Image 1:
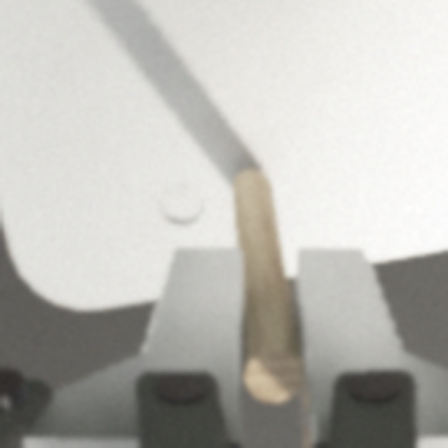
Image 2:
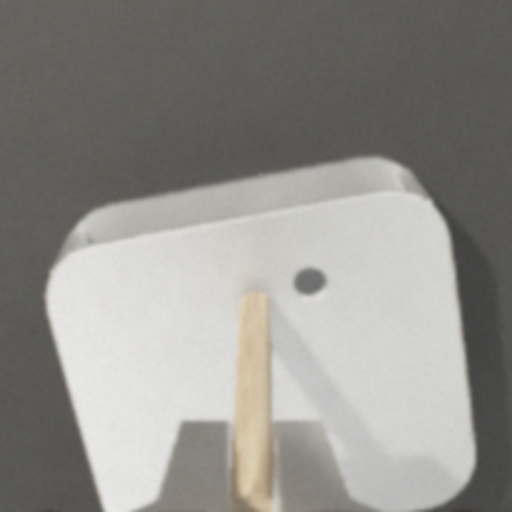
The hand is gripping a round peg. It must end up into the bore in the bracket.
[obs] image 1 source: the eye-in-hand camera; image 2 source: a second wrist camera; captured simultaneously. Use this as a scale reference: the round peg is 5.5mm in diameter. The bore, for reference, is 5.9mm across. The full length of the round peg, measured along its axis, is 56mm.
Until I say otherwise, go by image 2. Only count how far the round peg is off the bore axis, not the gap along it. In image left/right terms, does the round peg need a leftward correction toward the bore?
No

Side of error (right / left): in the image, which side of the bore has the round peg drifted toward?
Left

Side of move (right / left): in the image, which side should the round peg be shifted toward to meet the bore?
Right

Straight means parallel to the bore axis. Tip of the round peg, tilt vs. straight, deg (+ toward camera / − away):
5.6°

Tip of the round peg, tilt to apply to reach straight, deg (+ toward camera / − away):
-5.6°

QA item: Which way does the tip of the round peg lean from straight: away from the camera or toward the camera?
The tip leans 5.6° toward the camera.

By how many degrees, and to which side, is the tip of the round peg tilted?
2.5° to the right

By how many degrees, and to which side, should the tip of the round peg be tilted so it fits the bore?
2.5° to the left

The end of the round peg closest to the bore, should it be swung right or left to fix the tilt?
It should be swung left.

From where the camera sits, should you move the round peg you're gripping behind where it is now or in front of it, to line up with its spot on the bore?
In front

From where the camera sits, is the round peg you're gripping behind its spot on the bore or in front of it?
Behind
